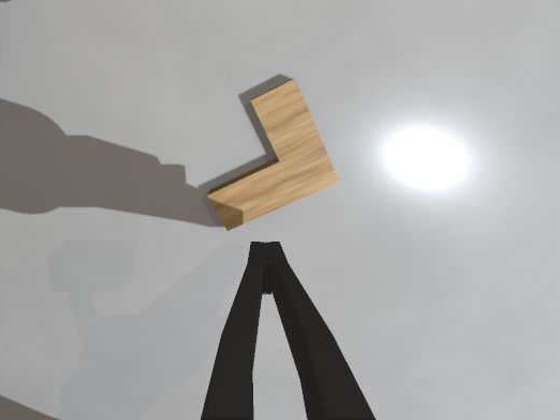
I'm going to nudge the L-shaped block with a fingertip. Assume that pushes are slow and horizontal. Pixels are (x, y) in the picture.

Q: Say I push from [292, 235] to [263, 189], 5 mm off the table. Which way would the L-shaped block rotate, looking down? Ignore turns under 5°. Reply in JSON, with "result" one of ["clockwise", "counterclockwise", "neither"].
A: {"result": "clockwise"}
